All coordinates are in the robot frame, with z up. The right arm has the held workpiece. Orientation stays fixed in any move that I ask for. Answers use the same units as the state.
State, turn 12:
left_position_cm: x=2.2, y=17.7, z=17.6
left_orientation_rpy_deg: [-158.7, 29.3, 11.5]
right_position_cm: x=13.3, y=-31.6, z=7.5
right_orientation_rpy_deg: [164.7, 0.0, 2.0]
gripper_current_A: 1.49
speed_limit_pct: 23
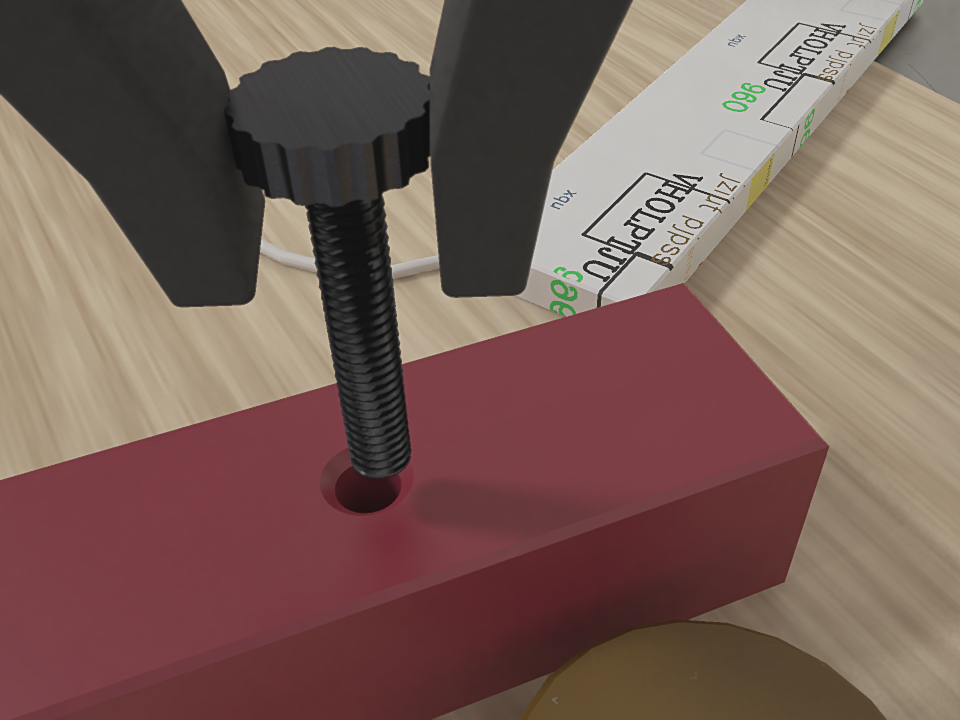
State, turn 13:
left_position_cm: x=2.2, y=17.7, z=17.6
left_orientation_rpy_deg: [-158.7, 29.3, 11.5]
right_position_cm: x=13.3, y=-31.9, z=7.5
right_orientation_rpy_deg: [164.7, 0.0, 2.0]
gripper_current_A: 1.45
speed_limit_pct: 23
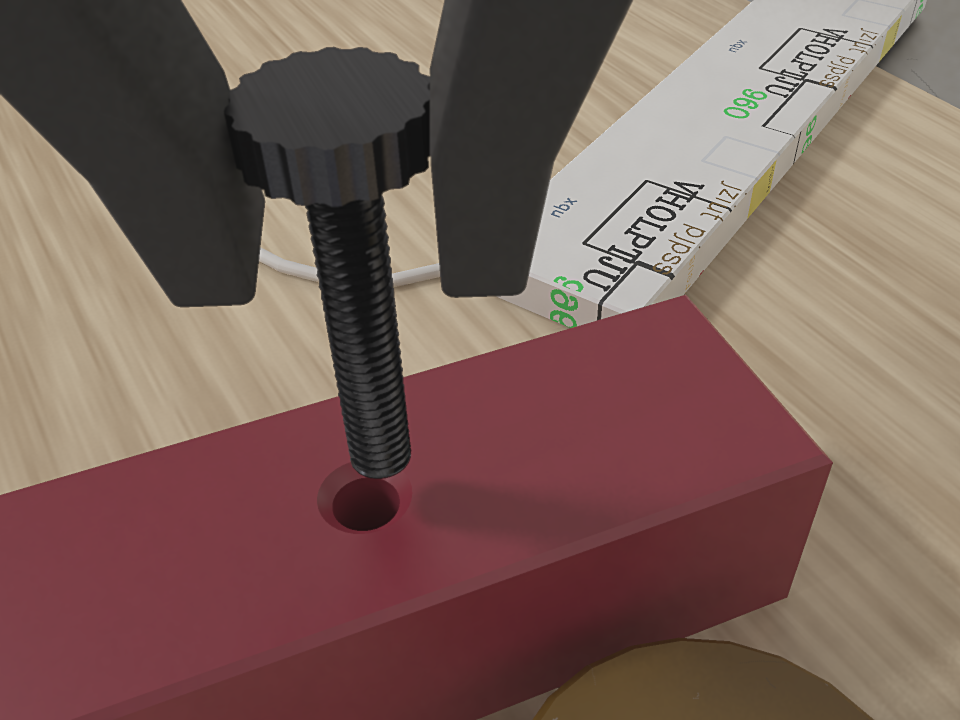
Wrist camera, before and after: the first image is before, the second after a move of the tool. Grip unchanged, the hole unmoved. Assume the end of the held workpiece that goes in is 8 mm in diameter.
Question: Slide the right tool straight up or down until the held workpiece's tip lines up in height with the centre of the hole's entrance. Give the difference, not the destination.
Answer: x=0.0, y=0.0, z=-0.8
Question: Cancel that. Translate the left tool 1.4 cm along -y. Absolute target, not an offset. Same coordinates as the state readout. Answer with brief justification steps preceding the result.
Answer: Now at x=2.2, y=17.7, z=17.6
Move by x=0.0, y=-1.4, z=0.0
x: 2.2 + 0.0 = 2.2
y: 17.7 - 1.4 = 16.3
z: 17.6 + 0.0 = 17.6
Final answer: x=2.2, y=16.3, z=17.6
